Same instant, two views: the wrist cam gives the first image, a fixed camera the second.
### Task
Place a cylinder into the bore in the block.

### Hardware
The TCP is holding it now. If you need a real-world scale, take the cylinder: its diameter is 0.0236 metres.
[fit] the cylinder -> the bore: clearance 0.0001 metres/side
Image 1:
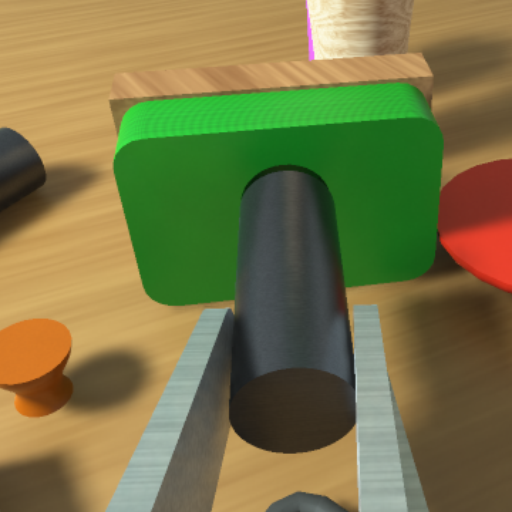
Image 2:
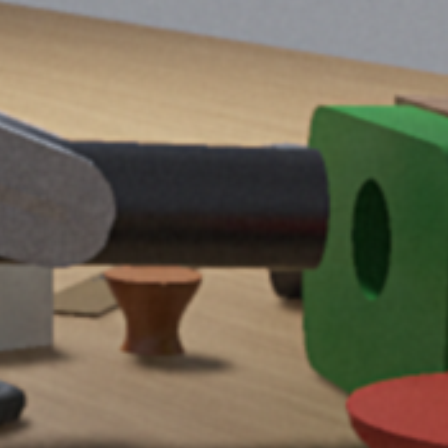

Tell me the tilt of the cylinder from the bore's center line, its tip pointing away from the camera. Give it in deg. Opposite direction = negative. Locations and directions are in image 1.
+1

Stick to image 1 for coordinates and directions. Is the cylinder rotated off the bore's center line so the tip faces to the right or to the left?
Right

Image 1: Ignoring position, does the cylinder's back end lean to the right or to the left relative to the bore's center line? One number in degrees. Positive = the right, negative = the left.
-3

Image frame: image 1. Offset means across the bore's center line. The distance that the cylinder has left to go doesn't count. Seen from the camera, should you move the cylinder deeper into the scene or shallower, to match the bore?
Deeper

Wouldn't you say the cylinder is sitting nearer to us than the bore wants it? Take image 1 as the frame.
Yes
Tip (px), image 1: [287, 211]
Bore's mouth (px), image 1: [286, 202]
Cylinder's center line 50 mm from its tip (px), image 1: [293, 359]
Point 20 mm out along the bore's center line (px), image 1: [292, 249]
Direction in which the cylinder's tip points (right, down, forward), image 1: [-0.11, -0.60, 0.80]
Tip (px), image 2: [313, 209]
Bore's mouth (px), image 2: [370, 239]
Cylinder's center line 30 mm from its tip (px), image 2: [160, 204]
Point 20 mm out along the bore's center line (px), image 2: [273, 239]
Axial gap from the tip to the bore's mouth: 12 mm
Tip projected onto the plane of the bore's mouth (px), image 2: [371, 209]
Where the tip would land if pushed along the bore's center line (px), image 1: [284, 184]

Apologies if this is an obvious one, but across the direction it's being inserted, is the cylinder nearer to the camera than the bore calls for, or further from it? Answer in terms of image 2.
nearer

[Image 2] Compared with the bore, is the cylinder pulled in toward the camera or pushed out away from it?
Pulled in
